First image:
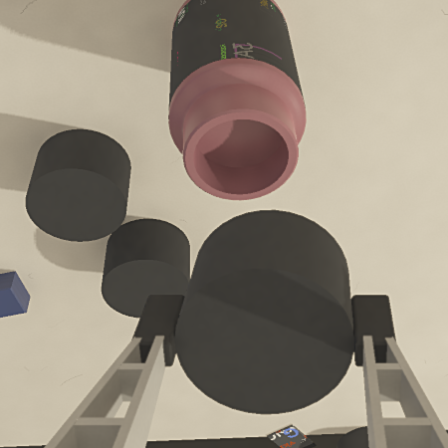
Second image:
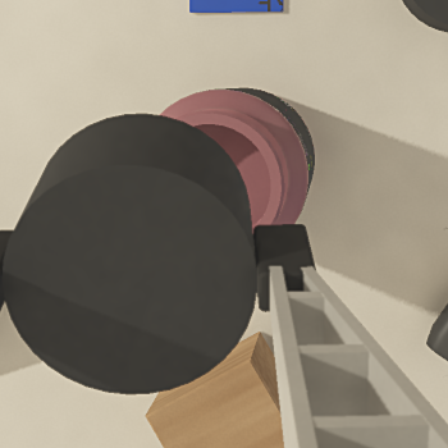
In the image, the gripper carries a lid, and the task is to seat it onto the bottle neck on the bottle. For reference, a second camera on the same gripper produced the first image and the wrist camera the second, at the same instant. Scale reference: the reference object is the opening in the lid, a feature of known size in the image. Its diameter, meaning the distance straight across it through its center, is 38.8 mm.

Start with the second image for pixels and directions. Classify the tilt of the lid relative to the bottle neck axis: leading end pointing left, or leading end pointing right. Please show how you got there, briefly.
Leading end at (142, 216)
20 mm back along its center line: (134, 261)
If it were straight, that would be at (117, 233)
The difference has a component of 15.2 px right
At about 5.59 px/mm, that's 15.2 / 5.59 = 2.7 mm
Its tail end leans asin(2.7 / 20) = 8° that way, so its leading end points left
Answer: left
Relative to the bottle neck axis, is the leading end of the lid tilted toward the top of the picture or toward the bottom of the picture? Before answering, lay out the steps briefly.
Leading end at (142, 216)
20 mm back along its center line: (134, 261)
If it were straight, that would be at (117, 233)
The difference has a component of 28.7 px toward the bottom of the picture
At about 5.67 px/mm, that's 28.7 / 5.67 = 5.1 mm
Its tail end leans asin(5.1 / 20) = 15° that way, so its leading end points toward the top of the picture
Answer: up
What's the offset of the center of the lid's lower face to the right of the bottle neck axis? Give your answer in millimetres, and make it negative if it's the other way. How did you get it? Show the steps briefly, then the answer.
Leading end at (142, 216), bottle neck at (209, 185)
Gap along the axis ≈ 54.2 mm
Pushed straight on, it lands at (188, 185)
Its miss has a component of 20.6 px left
Scale that way ≈ 3.89 px/mm
Offset = 20.6 / 3.89 = 5.3 mm
Answer: -5.3
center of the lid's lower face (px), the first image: (271, 278)
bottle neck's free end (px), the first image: (241, 158)
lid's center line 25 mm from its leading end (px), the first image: (265, 334)
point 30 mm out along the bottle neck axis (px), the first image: (246, 219)
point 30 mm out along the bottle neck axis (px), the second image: (189, 201)
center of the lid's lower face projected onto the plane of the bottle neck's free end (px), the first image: (257, 157)
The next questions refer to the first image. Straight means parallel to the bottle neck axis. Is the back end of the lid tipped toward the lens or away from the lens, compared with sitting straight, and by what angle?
Toward the lens, 15°
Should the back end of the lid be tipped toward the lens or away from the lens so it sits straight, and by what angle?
Away from the lens, 15°
